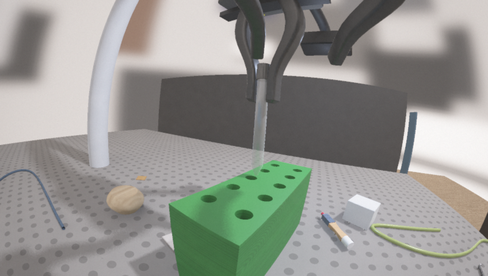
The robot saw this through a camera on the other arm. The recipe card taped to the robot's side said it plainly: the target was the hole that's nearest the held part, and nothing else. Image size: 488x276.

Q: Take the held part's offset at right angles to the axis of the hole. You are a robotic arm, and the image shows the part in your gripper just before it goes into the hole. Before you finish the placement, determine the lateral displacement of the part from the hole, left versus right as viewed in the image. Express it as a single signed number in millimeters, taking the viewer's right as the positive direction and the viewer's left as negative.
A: +4 mm
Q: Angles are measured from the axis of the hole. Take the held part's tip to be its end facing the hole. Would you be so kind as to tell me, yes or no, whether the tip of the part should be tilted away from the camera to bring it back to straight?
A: Yes
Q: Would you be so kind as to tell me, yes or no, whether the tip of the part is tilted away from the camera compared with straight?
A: No
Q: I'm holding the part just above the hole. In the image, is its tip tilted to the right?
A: Yes
